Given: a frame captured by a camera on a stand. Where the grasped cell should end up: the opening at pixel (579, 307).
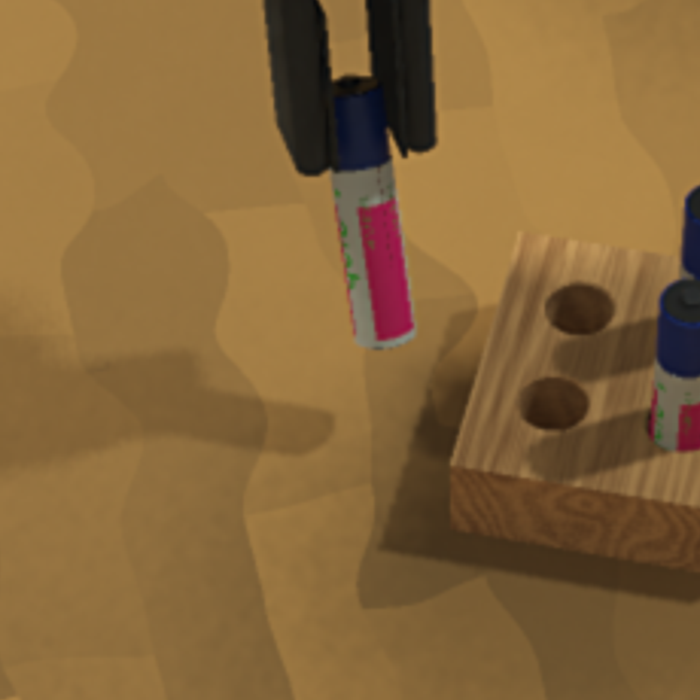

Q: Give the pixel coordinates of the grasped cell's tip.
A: (385, 338)
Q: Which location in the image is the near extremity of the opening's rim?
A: (579, 333)
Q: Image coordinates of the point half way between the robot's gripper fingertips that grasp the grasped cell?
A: (356, 133)
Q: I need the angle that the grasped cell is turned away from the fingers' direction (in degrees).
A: 18.7
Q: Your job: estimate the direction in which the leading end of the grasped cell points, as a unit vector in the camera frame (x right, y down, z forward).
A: [0.13, 0.84, 0.54]
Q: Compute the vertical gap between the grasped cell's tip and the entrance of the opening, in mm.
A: 2.2
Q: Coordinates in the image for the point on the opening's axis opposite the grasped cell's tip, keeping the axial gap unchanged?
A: (579, 299)
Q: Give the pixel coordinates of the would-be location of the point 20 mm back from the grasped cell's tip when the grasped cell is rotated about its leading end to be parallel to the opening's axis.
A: (382, 253)
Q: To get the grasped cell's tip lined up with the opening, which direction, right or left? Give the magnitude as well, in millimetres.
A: 33.0 mm right
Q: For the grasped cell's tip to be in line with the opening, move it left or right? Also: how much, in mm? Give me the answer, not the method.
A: 33.0 mm right
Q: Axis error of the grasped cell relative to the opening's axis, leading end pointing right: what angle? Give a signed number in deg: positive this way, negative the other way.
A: 6.7
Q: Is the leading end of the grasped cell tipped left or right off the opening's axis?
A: Right
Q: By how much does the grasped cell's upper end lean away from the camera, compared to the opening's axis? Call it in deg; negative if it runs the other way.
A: 24.3
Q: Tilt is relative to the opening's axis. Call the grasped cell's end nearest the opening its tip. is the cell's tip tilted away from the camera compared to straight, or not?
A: no
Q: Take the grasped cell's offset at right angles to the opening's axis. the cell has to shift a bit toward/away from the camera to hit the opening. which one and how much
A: away, 8.8 mm
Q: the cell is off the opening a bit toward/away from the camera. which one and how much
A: toward, 8.8 mm
